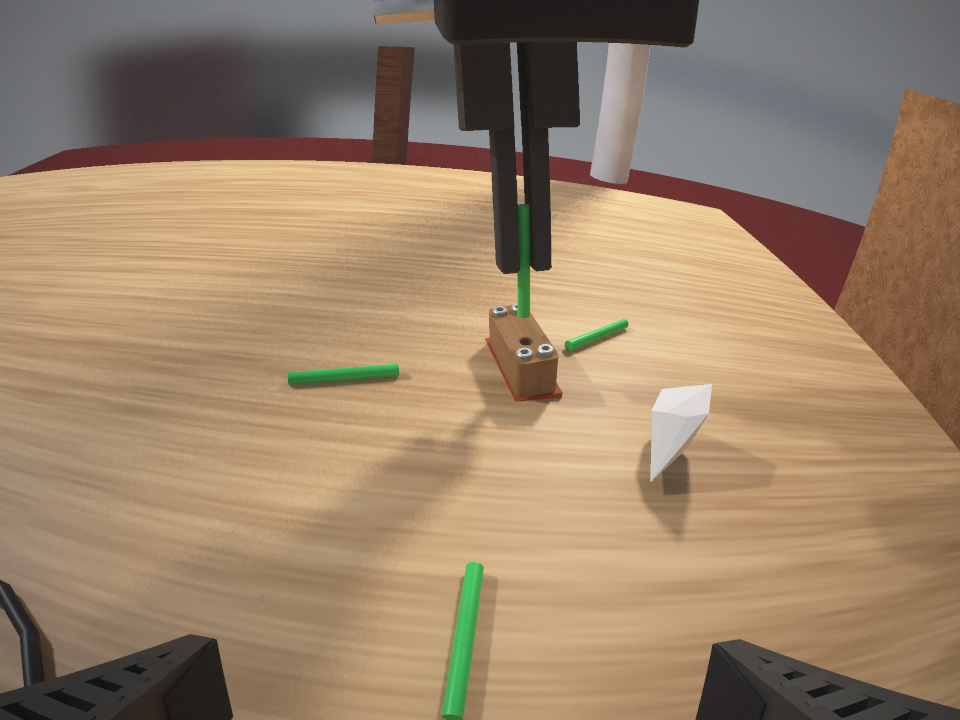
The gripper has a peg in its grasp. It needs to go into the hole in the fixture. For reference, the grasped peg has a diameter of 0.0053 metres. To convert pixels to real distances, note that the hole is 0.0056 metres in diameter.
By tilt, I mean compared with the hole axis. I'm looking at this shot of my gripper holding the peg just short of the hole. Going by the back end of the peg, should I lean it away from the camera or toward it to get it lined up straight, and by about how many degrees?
Toward the camera, 6°

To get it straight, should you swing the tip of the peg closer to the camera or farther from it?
farther

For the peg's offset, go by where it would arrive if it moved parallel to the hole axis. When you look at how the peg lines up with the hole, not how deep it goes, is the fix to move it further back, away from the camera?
No

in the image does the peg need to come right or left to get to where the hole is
right
